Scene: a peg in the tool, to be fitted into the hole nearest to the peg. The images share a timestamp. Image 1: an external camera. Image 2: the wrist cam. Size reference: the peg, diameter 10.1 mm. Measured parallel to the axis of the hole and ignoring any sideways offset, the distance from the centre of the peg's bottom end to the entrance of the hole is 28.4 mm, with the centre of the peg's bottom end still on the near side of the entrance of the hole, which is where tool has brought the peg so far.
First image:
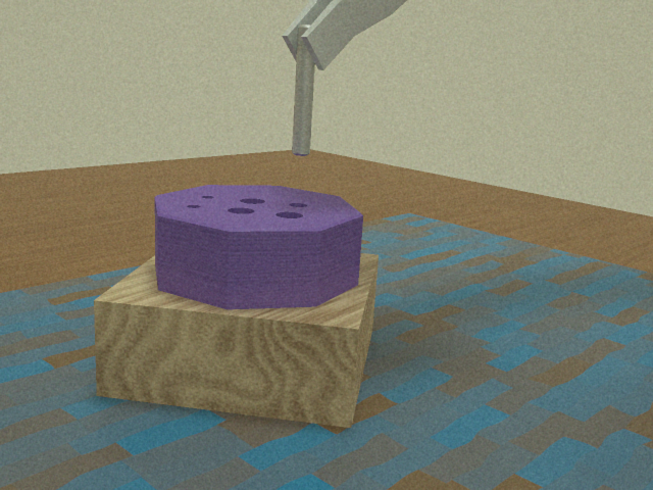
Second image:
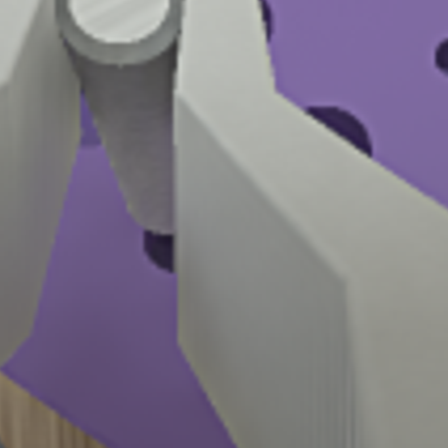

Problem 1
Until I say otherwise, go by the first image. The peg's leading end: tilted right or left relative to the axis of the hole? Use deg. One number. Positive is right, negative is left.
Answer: -0.2
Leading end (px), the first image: (300, 154)
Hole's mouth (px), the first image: (298, 205)
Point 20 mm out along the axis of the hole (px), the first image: (299, 169)
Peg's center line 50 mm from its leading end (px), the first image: (305, 61)
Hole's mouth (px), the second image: (178, 240)
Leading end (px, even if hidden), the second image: (166, 198)
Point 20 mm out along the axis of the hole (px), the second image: (171, 212)
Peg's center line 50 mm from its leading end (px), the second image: (137, 76)
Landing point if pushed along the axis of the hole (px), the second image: (177, 239)
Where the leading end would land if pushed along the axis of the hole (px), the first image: (298, 205)
